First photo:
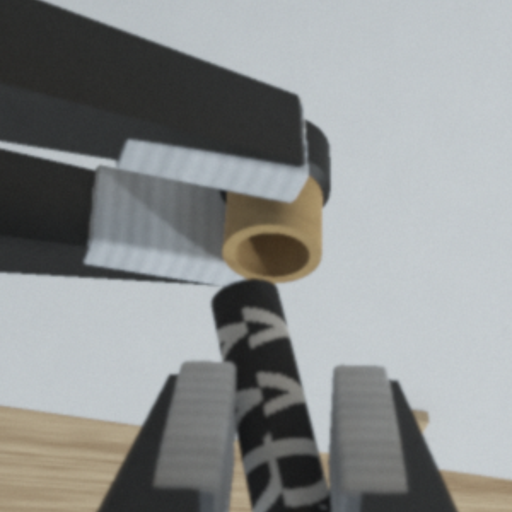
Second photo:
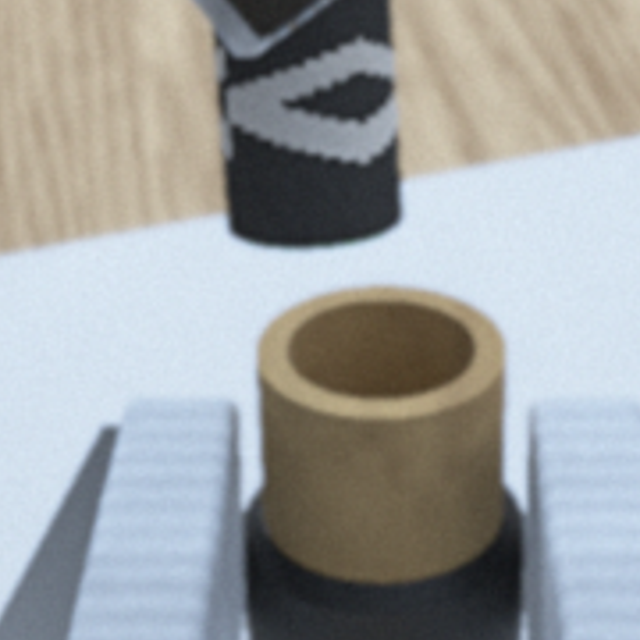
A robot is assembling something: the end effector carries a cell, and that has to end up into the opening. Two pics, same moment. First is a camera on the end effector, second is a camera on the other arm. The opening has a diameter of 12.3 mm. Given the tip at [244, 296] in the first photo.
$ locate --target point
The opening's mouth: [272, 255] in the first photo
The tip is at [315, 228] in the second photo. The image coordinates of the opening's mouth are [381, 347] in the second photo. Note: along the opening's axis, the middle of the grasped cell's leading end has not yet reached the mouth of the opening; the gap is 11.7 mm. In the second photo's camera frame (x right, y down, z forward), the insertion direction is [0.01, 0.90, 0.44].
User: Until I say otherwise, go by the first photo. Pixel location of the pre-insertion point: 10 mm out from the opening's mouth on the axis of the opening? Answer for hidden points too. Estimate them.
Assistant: [270, 307]

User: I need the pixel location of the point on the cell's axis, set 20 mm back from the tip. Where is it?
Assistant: [271, 416]

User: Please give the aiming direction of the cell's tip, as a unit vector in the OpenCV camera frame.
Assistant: [-0.22, -0.80, 0.55]

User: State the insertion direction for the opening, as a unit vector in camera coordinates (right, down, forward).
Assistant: [0.01, -0.80, 0.60]

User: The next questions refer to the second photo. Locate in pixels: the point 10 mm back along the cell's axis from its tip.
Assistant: [304, 63]

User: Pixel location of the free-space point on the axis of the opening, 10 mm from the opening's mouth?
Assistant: [379, 210]

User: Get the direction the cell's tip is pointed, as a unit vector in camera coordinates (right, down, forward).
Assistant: [0.06, 0.98, 0.21]

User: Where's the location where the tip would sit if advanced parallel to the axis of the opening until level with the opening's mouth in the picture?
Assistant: [320, 394]

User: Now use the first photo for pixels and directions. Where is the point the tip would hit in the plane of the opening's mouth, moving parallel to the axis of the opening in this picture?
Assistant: [248, 234]

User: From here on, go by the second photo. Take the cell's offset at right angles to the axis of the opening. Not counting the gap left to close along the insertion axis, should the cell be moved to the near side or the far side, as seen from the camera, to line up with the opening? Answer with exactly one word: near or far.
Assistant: far

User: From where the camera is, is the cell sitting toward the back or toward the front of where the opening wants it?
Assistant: front

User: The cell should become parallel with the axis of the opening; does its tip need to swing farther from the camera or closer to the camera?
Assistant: Farther

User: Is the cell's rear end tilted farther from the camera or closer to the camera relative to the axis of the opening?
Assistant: Farther
